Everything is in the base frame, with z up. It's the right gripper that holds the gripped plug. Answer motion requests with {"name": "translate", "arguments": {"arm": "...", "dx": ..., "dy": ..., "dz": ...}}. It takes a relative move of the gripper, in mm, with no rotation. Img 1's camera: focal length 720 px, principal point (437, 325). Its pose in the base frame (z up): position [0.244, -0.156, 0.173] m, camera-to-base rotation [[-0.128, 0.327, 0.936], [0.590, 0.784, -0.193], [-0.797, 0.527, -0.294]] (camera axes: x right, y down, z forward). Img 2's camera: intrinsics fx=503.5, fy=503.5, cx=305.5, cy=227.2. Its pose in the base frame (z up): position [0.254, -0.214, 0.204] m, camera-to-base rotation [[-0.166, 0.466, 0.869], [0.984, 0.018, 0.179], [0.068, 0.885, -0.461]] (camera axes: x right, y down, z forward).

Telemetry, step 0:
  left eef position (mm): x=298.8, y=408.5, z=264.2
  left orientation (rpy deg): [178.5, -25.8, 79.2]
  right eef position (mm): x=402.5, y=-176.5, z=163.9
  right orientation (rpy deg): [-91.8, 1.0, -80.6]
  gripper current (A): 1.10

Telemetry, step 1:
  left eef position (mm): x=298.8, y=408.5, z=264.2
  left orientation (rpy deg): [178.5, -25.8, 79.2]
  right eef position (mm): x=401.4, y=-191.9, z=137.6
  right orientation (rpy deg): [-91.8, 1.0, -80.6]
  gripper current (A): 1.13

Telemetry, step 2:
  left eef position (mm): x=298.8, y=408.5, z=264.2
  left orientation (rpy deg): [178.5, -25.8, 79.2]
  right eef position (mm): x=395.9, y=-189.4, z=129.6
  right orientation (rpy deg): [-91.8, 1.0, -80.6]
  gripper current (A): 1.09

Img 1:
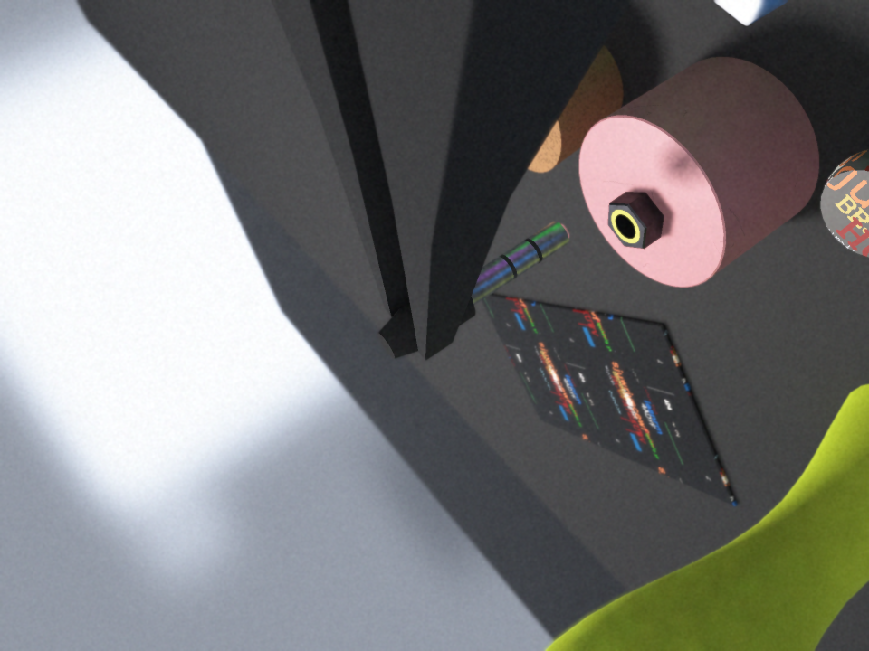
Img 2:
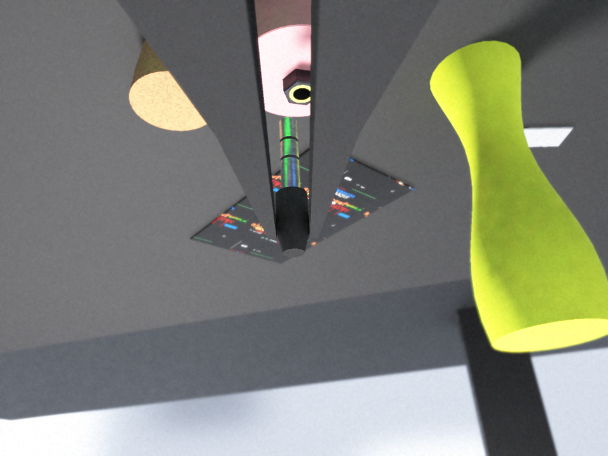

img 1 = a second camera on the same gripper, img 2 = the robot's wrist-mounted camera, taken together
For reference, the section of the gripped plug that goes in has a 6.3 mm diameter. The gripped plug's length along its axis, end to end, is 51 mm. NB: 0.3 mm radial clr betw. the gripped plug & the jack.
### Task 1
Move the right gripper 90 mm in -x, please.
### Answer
{"name": "translate", "arguments": {"arm": "right", "dx": -90.0, "dy": 0.0, "dz": 0.0}}
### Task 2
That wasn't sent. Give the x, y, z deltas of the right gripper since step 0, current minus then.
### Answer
x=-6.6, y=-12.9, z=-34.3
